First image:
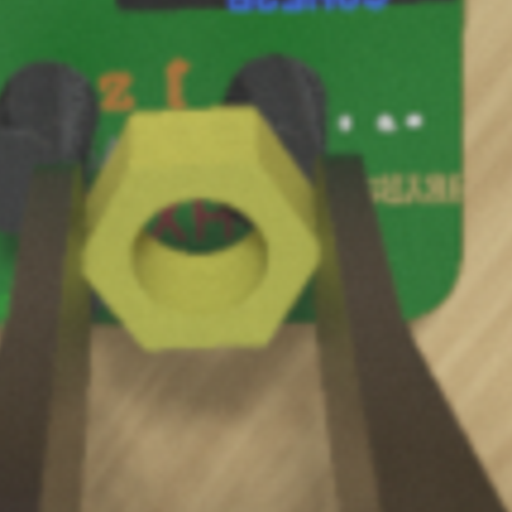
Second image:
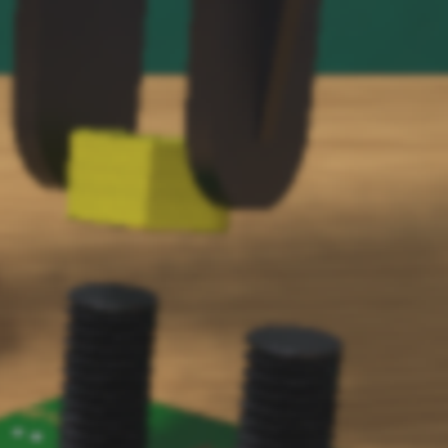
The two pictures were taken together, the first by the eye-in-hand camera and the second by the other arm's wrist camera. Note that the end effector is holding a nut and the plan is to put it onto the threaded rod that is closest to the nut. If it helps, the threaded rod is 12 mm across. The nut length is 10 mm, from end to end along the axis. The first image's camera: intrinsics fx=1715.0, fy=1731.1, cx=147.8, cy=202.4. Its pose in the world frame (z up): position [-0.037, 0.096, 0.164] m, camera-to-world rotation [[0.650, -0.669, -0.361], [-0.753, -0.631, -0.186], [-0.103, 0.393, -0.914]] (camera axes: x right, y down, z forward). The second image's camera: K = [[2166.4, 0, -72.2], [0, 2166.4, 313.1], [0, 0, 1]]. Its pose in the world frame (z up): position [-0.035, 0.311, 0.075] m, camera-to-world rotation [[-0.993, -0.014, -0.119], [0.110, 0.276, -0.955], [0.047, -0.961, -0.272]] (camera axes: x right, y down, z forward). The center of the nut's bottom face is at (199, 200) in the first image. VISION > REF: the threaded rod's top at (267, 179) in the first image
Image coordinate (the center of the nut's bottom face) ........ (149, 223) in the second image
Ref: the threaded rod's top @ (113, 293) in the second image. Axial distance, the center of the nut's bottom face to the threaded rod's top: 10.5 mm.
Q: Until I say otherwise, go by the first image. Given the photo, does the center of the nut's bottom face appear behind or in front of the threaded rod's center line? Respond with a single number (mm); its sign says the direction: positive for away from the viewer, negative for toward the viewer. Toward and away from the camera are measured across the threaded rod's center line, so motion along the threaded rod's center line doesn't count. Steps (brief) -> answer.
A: The first image: leading end at (199, 200), threaded rod at (267, 179)
The second image: leading end at (149, 223), threaded rod at (113, 293)
Let g be the gap along the axis, d the offset away from the first image's camera, and s the offset to the right in the first image
s ≈ -6.3 mm
In the first image it looks 2.6 mm out along the axis: 0.38 g + 0.92 d + 0.04 s = 2.6
In the second image it looks 8.8 mm out along the axis: 0.97 g + 0.19 d + 0.18 s = 8.8
Solving: g = 10.5 mm, d = -1.2 mm
Answer: -1.2

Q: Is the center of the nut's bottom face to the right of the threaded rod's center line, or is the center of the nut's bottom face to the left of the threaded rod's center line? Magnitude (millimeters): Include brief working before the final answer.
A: Leading end at (199, 200), threaded rod at (267, 179)
Gap along the axis ≈ 10.5 mm
Pushed straight on, it lands at (207, 158)
Its miss has a component of 62.7 px to the left
Scale that way ≈ 9.98 px/mm
Offset = 62.7 / 9.98 = 6.3 mm
Answer: 6.3 mm left

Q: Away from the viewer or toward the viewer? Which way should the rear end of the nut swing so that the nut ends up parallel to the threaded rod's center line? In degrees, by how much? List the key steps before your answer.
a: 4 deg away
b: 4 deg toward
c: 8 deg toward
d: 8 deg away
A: If it were straight, the nut would be seen about 23° from end-on
It's seen about 31° from end-on
Its rear end leans 31 - 23 = 8° away from the viewer, so its leading end points toward the viewer
Answer: c

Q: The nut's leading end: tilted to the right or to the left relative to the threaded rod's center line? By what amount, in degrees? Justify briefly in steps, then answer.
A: Leading end at (199, 200)
10 mm back along its center line: (199, 257)
If it were straight, that would be at (190, 244)
The difference has a component of 10.5 px to the right
At about 11.18 px/mm, that's 10.5 / 11.18 = 0.9 mm
Its rear end leans asin(0.9 / 10) = 5° that way, so its leading end points to the left
Answer: 5 deg left
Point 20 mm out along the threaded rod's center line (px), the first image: (258, 265)
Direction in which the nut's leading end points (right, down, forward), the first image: [0.02, -0.51, 0.86]
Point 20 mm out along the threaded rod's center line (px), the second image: (124, 135)
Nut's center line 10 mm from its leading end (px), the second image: (156, 140)
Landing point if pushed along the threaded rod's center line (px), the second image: (142, 306)

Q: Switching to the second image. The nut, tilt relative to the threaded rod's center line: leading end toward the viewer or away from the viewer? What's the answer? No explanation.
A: Toward

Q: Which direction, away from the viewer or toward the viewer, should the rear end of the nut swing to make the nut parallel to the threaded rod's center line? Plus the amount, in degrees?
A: 9 deg toward
